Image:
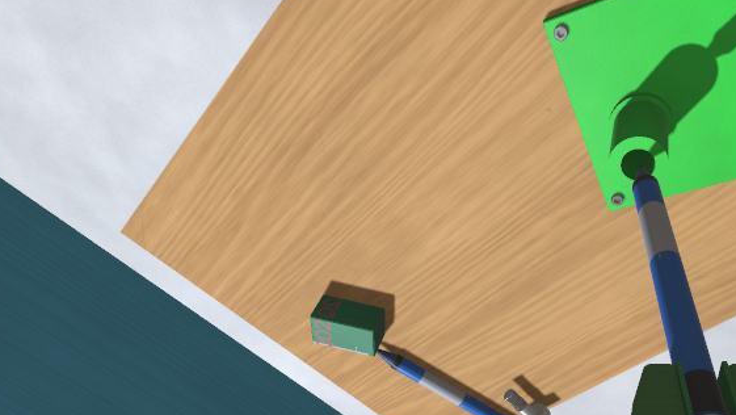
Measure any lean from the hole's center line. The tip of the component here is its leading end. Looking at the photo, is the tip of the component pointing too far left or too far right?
It's pointing too far left.

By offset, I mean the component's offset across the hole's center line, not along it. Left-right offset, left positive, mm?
-0.7 mm

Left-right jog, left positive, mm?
0.7 mm

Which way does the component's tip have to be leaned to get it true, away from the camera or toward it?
Toward

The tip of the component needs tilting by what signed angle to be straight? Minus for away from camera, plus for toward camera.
+2°

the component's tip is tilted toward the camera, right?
no
